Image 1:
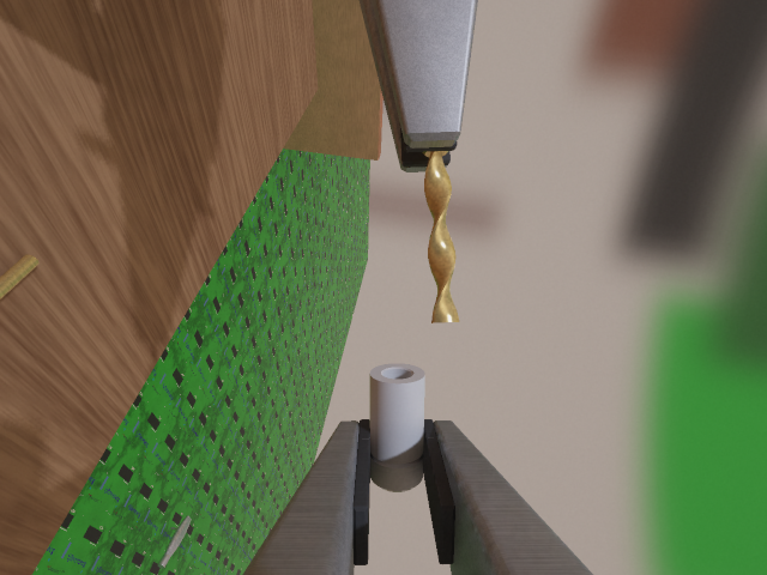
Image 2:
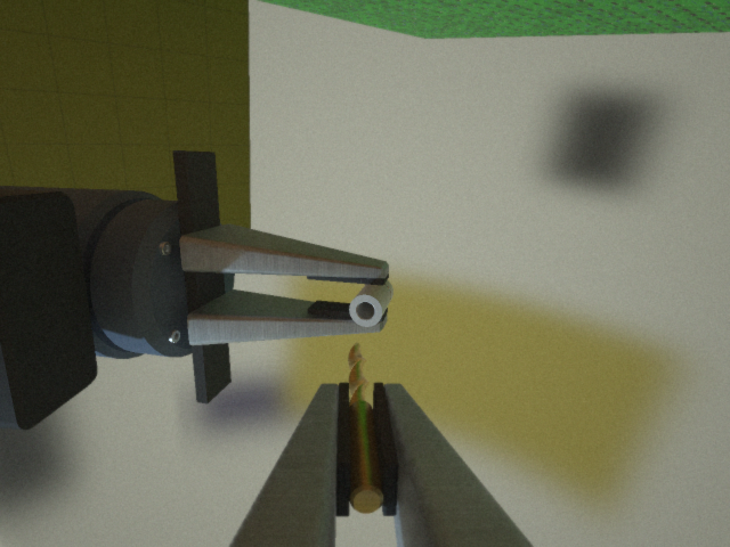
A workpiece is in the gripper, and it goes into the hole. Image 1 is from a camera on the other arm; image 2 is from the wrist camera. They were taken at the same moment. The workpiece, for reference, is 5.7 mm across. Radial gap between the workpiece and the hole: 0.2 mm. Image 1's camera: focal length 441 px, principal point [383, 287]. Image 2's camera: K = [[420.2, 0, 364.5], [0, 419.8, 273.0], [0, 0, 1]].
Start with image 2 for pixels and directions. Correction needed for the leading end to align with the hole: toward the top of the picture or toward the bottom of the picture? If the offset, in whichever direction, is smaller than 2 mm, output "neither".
Up

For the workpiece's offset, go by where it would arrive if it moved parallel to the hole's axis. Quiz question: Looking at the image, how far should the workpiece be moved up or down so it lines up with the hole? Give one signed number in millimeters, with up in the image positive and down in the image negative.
+10 mm

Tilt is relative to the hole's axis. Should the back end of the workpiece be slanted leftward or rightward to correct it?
It should be slanted leftward.

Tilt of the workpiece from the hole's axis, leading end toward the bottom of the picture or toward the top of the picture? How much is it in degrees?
Down, 2°

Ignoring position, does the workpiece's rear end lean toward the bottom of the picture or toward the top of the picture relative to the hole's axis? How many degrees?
Up, 2°

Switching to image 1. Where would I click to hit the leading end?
[445, 322]

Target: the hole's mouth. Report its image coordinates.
[397, 372]

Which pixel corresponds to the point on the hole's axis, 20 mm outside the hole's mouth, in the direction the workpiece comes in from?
[398, 277]

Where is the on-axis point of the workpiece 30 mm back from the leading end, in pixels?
[437, 178]

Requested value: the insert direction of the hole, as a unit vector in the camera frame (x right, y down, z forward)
[0.00, 0.98, 0.18]

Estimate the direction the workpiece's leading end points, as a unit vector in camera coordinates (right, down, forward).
[0.05, 0.99, -0.09]

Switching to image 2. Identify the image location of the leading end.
[356, 350]

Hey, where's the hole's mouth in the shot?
[365, 311]

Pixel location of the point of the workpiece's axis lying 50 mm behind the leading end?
[363, 448]

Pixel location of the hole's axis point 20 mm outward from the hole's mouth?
[350, 333]

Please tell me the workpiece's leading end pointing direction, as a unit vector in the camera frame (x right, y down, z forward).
[-0.05, -0.22, 0.98]

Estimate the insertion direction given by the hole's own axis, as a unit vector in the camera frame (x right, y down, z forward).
[0.23, -0.25, 0.94]

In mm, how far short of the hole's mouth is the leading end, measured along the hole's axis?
11 mm

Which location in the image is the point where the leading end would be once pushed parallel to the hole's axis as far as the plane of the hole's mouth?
[364, 337]

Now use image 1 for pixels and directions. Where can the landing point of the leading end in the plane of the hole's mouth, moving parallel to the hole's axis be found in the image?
[444, 373]
